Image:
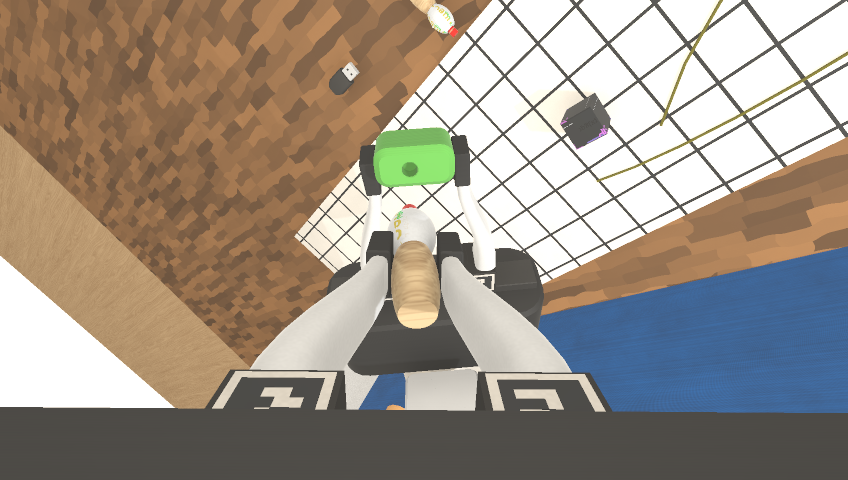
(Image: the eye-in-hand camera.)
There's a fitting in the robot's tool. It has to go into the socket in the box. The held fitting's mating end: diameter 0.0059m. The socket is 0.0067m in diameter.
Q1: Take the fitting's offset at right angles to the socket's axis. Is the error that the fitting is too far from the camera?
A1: Yes

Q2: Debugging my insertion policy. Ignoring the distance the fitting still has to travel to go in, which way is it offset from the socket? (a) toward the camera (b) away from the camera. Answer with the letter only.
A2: b

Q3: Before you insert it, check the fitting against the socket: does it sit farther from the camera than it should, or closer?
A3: Farther

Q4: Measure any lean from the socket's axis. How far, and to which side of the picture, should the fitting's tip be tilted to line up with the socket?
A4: 2.0° to the right

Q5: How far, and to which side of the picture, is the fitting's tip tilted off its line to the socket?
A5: 2.0° to the left

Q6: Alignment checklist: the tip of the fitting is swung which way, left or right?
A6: left
